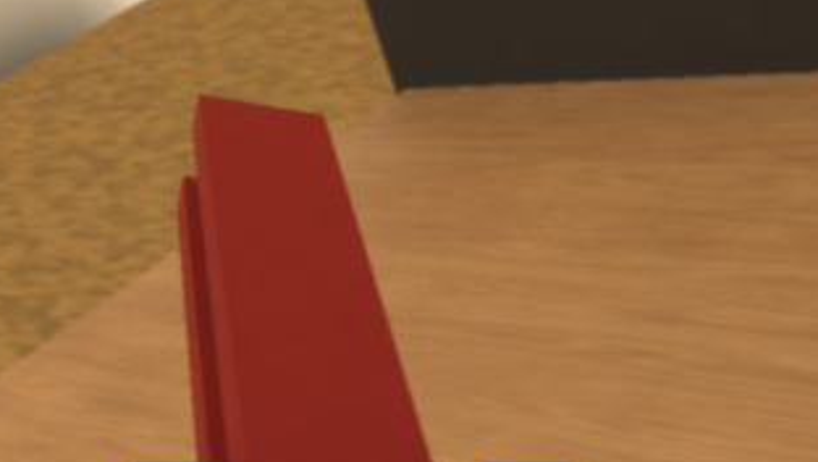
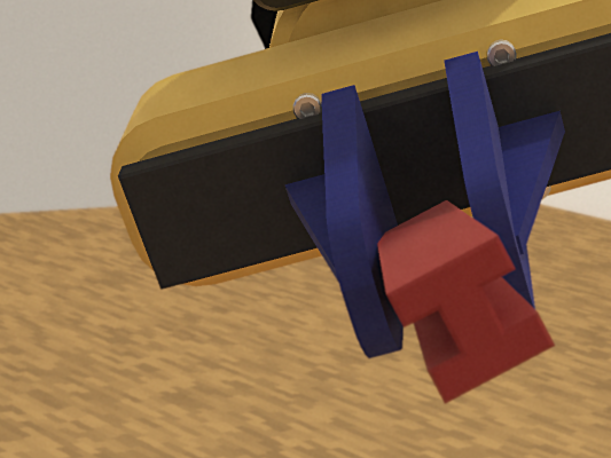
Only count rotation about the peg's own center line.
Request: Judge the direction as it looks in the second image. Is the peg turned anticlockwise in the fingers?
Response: yes
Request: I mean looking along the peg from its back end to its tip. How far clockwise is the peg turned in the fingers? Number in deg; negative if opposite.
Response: 13
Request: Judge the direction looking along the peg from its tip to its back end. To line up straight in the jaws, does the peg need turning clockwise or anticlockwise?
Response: clockwise
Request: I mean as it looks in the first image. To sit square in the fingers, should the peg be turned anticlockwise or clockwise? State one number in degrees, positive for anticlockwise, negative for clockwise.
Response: 13
